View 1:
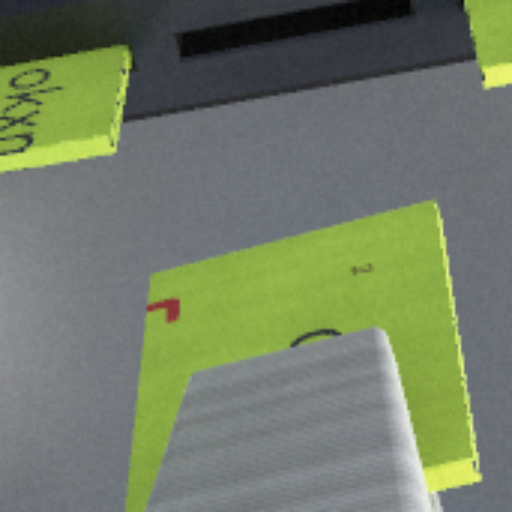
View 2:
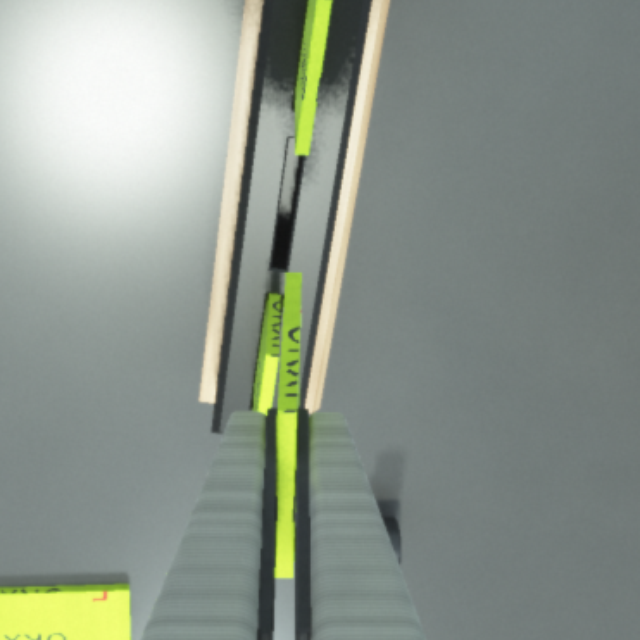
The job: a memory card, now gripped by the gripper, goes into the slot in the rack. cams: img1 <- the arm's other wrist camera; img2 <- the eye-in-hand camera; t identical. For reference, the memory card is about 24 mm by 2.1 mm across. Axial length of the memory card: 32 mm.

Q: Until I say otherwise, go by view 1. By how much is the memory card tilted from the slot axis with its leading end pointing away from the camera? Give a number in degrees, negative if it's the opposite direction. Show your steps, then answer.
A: If it were straight, the memory card would be seen about 32° from end-on
It's seen about 33° from end-on
Its rear end leans 33 - 32 = 1° farther from the camera, so its leading end points closer to the camera
So: -1

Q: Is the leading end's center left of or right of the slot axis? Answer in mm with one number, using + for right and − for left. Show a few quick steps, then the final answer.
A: Leading end at (293, 246), slot at (292, 26)
Gap along the axis ≈ 44.9 mm
Pushed straight in, it lands at (290, 17)
Its miss has a component of 2.1 px left
Scale that way ≈ 9.65 px/mm
Offset = 2.1 / 9.65 = 0.2 mm
So: -0.2

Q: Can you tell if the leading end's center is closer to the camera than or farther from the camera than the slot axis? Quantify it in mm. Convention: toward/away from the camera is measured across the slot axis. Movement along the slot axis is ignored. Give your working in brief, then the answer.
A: View 1: leading end at (293, 246), slot at (292, 26)
View 2: leading end at (292, 349), slot at (287, 206)
Let g be the gap along the axis, d the offset away from view 1's camera, and s the offset to the right in view 1
s ≈ -0.2 mm
In view 1 it looks 17.5 mm out along the axis: 0.41 g + 0.91 d = 17.5
In view 2 it looks 19.4 mm out along the axis: 0.43 g - 0.24 d + 0.87 s = 19.4
Solving: g = 45.0 mm, d = -1.0 mm
So: closer, 1.0 mm

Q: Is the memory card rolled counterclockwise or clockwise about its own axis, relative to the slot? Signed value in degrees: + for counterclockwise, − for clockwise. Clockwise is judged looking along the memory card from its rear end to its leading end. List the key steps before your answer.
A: Across its leading end, its midline runs from (155, 282) to (438, 208)
Matched to the slot, that would run from (150, 269) to (441, 222)
So it's rolled about 7° counterclockwise
So: +7
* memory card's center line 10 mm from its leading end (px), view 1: (294, 317)
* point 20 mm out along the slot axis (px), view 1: (294, 116)
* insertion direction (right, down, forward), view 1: [0.06, -0.59, 0.81]
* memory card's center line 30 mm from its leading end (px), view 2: (286, 487)
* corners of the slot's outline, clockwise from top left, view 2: (289, 138), (305, 140), (286, 270), (270, 269)
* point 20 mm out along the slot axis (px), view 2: (286, 262)
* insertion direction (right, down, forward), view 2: [-0.03, -0.48, 0.87]
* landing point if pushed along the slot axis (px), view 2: (294, 207)

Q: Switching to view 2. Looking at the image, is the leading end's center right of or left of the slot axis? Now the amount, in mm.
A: right, 1.1 mm

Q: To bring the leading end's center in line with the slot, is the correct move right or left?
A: left
